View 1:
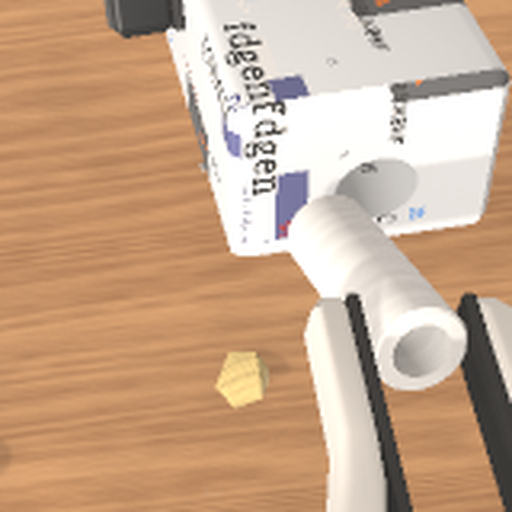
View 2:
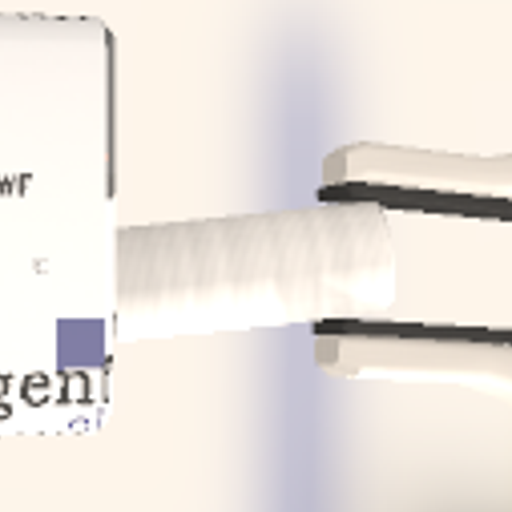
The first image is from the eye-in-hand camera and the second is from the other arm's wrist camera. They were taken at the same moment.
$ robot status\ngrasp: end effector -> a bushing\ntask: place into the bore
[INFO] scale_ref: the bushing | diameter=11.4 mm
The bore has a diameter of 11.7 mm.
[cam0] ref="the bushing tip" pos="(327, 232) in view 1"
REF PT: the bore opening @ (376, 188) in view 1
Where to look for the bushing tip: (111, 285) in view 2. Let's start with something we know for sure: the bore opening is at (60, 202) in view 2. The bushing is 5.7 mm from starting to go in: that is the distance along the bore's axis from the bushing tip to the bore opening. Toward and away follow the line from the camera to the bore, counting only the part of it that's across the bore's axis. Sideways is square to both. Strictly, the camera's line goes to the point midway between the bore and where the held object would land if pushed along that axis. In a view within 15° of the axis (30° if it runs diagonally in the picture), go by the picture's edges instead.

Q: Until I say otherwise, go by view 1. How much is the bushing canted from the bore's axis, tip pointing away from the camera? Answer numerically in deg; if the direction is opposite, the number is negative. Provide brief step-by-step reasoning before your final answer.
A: If it were straight, the bushing would be seen about 50° from end-on
It's seen about 37° from end-on
Its back end leans 50 - 37 = 13° nearer to the camera, so its tip points further from the camera
=> +13
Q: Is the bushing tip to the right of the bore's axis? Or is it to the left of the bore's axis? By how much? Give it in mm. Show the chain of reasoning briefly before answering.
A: Tip at (327, 232), bore at (376, 188)
Gap along the axis ≈ 5.7 mm
Pushed straight in, it lands at (315, 201)
Its miss has a component of 60.9 px to the left
Scale that way ≈ 7.39 px/mm
Offset = 60.9 / 7.39 = 8.2 mm
=> left, 8.2 mm
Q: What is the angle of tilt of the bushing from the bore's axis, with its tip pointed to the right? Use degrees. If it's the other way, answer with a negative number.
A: -11
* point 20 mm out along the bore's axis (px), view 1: (425, 300)
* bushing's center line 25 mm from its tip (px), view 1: (410, 336)
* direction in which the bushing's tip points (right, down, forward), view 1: [-0.15, -0.39, 0.91]
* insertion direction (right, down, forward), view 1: [-0.09, -0.65, 0.76]
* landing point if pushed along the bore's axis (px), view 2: (57, 286)
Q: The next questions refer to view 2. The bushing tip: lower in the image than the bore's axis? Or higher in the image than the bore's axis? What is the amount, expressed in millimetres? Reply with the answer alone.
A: lower, 8.3 mm
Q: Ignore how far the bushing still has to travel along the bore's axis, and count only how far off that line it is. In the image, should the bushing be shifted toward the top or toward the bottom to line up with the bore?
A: Toward the top
